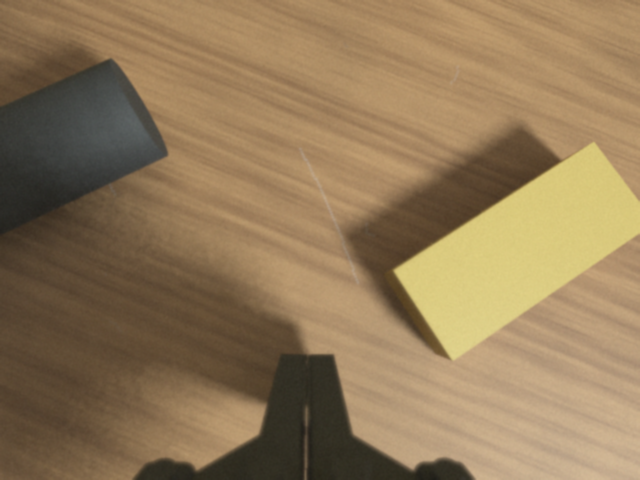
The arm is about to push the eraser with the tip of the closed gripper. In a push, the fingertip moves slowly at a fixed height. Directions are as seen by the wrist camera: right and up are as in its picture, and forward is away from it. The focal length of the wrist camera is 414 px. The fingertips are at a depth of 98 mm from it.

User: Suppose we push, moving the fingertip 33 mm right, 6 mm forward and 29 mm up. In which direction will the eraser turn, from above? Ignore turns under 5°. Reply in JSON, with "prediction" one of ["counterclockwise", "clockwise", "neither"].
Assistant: {"prediction": "clockwise"}

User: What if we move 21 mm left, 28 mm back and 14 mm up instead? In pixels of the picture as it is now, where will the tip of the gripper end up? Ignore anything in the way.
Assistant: [174, 359]
